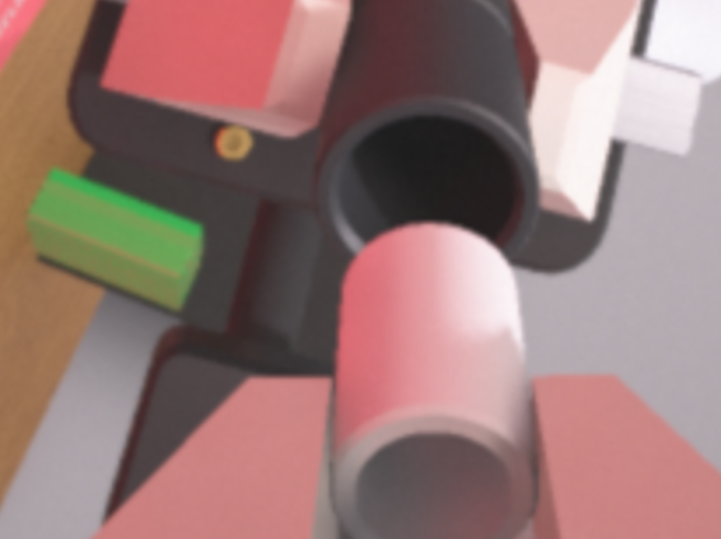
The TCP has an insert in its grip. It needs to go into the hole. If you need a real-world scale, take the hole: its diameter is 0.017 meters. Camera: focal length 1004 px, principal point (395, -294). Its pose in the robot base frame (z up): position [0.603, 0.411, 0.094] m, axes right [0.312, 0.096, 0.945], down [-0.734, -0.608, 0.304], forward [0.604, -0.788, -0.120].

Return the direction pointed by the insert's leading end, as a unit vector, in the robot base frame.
[0.77, -0.61, -0.18]

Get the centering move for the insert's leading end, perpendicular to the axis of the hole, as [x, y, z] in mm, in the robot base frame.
[0.0, 0.0, 0.0]

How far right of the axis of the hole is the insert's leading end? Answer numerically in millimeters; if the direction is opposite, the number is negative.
0.0
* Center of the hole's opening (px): (427, 198)
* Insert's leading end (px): (429, 297)
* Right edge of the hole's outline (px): (516, 197)
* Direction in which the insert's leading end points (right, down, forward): [0.01, -0.25, 0.97]
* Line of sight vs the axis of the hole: 40.4°
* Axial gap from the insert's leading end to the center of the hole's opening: 11.4 mm
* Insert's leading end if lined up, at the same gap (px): (429, 297)
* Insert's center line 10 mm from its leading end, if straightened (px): (432, 408)
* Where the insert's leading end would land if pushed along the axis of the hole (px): (427, 198)
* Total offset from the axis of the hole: 0.0 mm
